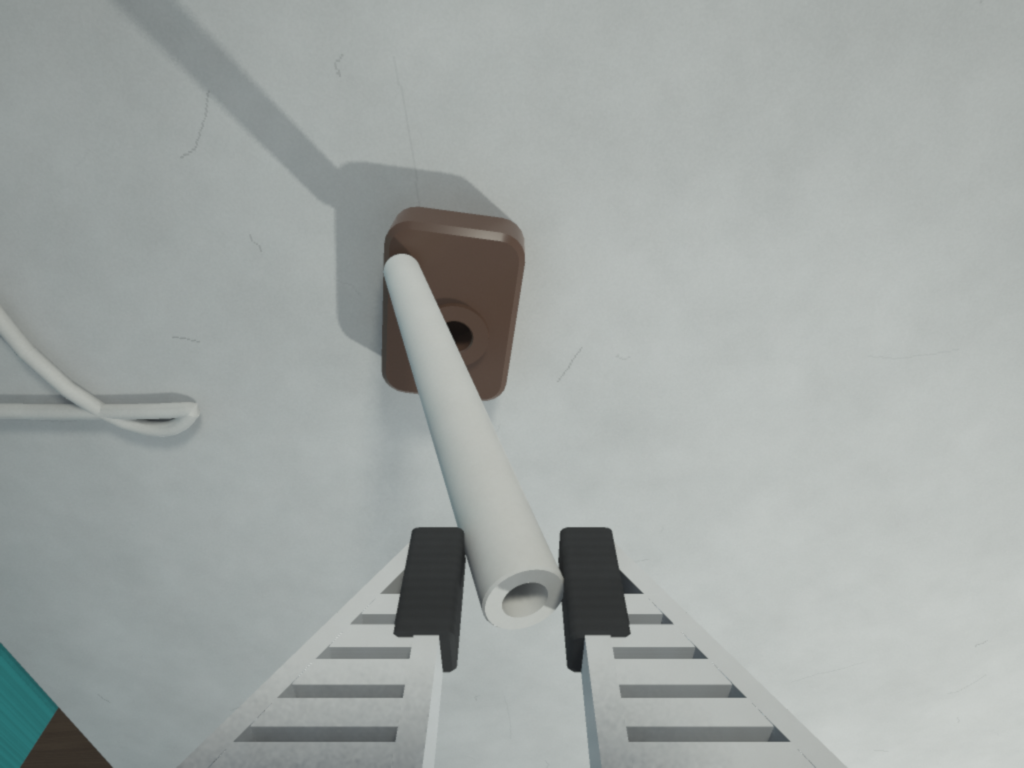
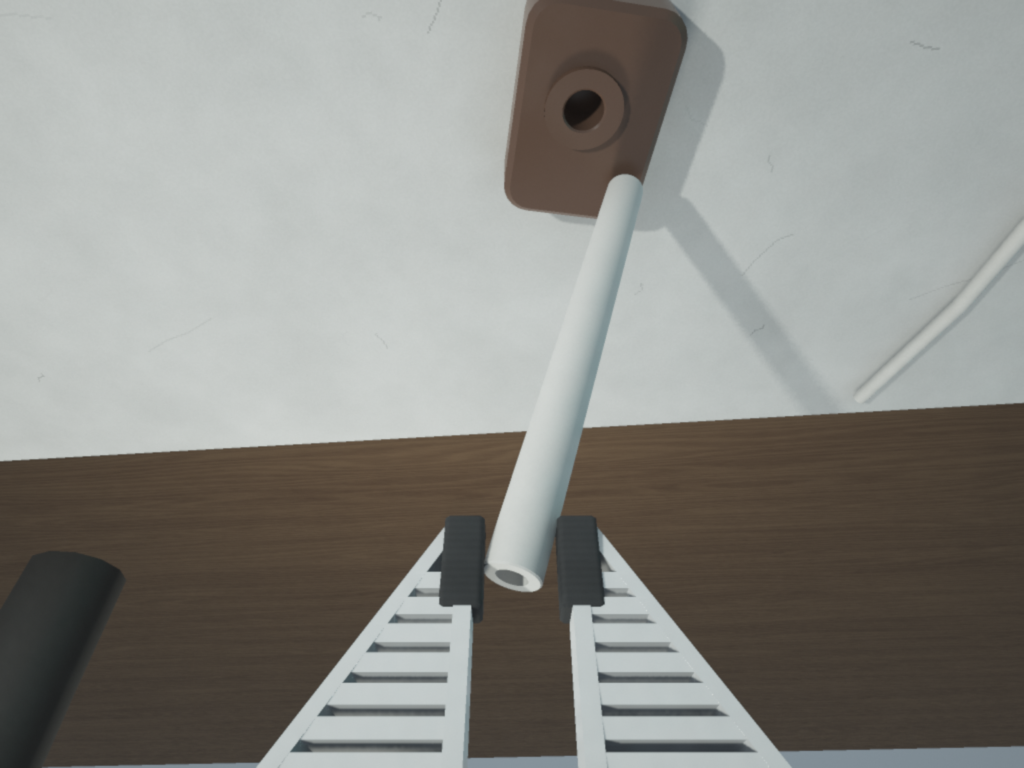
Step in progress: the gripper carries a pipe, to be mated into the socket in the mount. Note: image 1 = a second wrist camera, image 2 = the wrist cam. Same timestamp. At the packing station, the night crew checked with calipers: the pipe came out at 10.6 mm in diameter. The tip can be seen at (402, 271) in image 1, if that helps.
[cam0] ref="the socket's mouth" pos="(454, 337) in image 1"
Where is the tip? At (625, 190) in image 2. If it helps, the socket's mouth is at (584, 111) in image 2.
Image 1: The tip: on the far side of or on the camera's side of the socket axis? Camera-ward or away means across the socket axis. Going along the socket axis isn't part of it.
Camera's side
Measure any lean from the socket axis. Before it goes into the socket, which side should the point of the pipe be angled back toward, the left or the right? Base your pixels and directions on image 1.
It should be angled back toward the right.
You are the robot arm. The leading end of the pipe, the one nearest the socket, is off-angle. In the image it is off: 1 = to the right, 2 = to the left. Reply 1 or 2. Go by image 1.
2
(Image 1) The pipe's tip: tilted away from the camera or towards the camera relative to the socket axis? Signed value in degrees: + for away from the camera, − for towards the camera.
8
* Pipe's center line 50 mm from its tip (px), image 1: (429, 343)
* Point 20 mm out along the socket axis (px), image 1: (448, 370)
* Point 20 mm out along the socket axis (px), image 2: (590, 144)
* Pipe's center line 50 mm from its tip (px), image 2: (593, 298)
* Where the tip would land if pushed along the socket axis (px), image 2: (624, 188)
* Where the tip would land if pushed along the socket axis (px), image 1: (402, 269)
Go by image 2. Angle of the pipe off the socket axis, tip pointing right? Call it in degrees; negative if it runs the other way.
16
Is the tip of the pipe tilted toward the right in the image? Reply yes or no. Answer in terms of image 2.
yes
